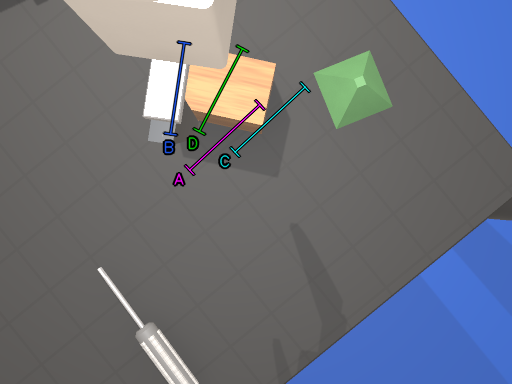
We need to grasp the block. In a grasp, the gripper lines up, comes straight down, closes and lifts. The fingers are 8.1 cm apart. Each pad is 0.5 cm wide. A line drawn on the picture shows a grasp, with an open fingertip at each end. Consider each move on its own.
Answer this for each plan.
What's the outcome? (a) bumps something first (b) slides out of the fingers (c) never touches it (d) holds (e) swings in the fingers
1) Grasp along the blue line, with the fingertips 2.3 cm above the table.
d
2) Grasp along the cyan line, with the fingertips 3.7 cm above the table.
b
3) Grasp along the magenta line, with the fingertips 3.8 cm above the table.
a
